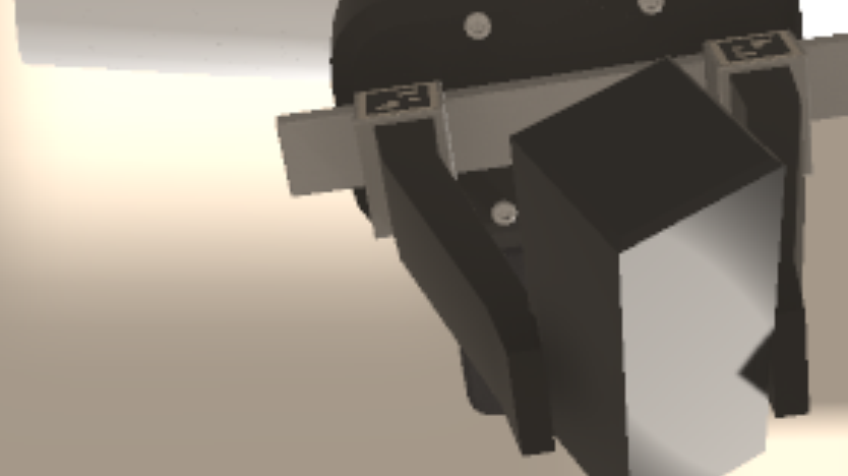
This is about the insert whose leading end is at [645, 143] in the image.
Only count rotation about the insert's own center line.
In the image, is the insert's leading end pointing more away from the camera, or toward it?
toward

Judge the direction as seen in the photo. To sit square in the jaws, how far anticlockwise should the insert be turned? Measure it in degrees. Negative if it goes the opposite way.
-25

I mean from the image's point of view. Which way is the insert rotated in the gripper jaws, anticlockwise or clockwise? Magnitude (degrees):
anticlockwise, 25 degrees
